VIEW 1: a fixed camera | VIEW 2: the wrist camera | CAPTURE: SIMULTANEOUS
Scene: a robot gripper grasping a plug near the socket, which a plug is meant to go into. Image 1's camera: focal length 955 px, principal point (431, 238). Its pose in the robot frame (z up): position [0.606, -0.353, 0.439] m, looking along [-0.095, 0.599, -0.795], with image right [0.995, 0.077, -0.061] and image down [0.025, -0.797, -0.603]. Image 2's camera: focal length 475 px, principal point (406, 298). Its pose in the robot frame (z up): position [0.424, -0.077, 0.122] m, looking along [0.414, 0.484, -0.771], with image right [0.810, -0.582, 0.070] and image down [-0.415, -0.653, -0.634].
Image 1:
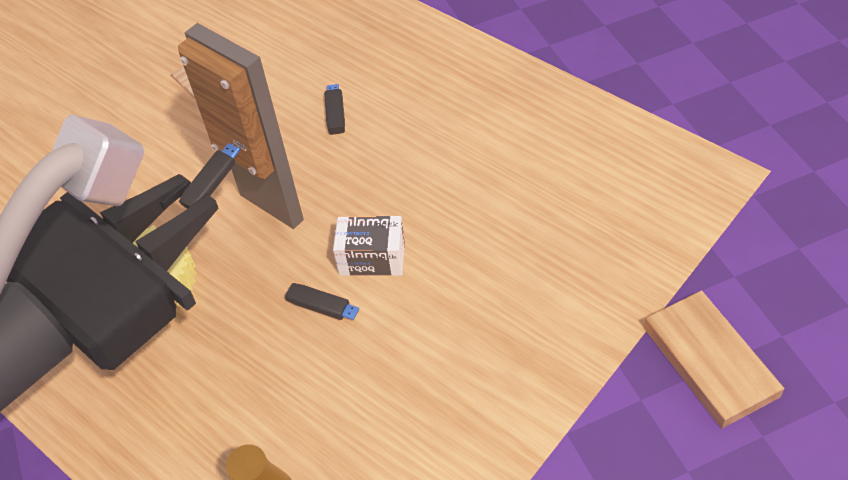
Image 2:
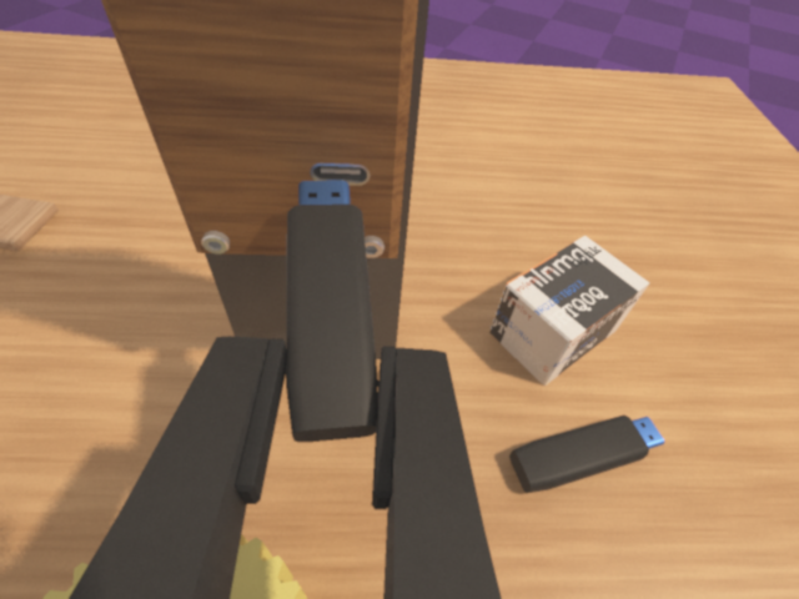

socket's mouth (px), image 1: (239, 145)
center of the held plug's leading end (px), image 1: (234, 146)
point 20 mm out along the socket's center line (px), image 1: (212, 168)
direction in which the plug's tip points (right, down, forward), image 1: [0.52, -0.78, 0.34]
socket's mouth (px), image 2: (340, 174)
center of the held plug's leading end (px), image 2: (323, 184)
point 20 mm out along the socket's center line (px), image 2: (331, 260)
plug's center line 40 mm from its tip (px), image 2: (334, 423)
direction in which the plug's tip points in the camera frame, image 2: [-0.12, -0.87, 0.48]
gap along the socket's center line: 1.7 mm
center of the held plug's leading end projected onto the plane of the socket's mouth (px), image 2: (324, 178)
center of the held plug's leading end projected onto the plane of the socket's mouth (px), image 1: (236, 144)
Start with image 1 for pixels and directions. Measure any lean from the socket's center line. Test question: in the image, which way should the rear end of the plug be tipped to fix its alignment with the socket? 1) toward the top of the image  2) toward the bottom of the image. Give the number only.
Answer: 1
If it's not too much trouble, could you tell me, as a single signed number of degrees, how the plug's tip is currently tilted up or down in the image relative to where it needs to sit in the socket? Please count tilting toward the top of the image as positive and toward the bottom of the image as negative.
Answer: +11°
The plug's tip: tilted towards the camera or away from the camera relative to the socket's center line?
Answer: towards
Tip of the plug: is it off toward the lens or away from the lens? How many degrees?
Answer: Toward the lens, 4°
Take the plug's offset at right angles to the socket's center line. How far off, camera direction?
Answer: 2.5 mm too far from the camera.
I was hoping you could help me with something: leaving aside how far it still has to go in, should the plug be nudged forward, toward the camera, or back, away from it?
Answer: forward
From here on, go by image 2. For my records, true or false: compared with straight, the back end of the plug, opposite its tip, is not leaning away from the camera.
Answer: False
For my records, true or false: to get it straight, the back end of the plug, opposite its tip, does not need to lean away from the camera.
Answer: True
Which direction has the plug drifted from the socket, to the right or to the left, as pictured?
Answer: It has drifted to the left.
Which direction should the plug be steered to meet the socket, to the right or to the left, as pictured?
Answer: It should be steered to the right.
